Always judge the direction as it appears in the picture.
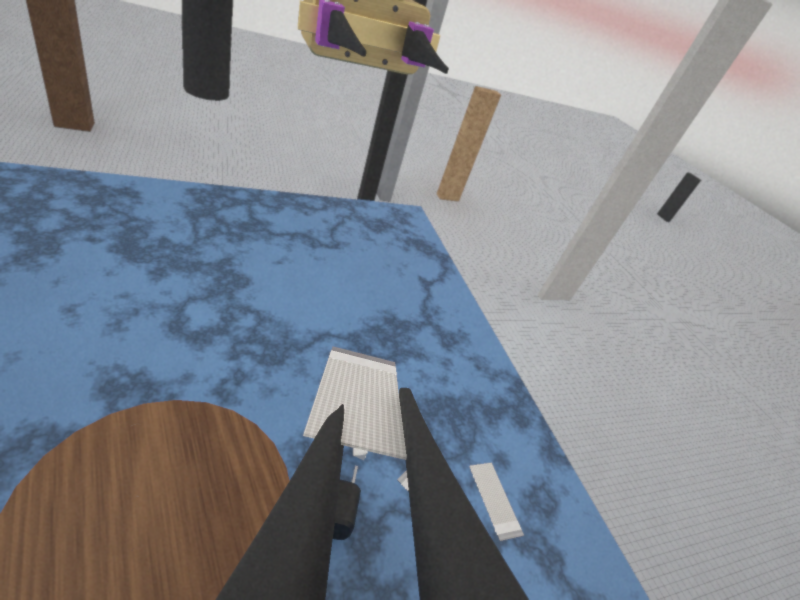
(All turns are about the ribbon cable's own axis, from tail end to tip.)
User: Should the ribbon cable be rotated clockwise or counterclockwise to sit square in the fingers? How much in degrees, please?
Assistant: 15° counterclockwise

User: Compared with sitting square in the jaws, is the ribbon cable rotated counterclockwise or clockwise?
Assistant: clockwise
